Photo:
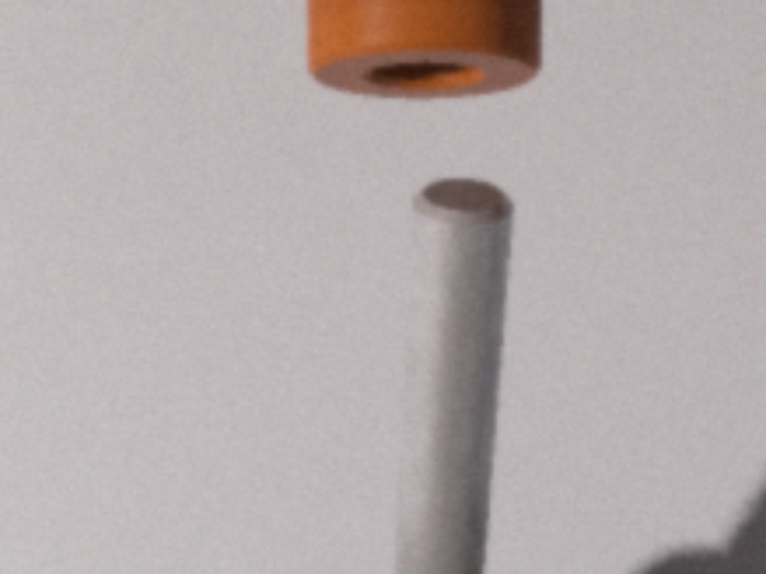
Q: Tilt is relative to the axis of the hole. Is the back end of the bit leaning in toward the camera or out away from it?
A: away
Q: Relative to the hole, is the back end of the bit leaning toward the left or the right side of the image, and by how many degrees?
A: Toward the left side, 3 degrees
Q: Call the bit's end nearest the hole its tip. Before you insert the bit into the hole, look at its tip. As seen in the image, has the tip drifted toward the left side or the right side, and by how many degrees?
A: The right side, 3 degrees
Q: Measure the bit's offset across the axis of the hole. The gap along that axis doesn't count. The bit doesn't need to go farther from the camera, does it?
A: Yes, it does.
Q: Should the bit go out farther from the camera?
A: Yes
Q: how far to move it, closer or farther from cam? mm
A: farther, 2 mm
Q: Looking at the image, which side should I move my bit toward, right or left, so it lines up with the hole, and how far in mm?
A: Left, 2 mm
